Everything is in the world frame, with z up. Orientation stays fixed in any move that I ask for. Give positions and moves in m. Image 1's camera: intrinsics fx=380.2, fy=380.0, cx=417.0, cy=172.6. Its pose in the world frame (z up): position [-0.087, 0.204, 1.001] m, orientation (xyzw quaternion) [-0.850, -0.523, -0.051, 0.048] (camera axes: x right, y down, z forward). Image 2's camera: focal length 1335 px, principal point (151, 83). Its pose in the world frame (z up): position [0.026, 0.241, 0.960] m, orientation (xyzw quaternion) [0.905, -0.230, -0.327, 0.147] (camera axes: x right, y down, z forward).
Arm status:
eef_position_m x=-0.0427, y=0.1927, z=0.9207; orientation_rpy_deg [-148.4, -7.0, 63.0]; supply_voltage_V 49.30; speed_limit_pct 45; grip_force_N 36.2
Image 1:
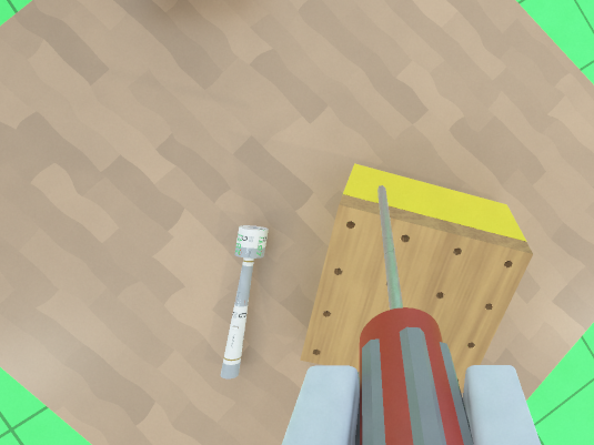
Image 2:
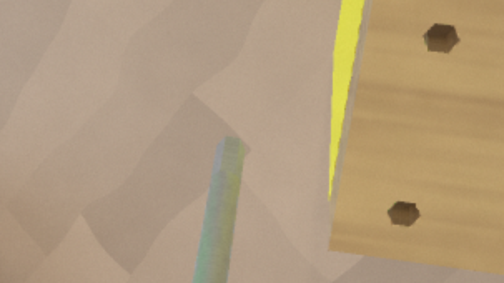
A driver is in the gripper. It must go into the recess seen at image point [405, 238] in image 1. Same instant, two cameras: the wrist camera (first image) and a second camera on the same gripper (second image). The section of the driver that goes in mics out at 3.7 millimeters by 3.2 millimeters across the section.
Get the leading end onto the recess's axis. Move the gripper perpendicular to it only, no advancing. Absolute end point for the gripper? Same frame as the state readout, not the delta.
x=-0.0150, y=0.1916, z=0.9111
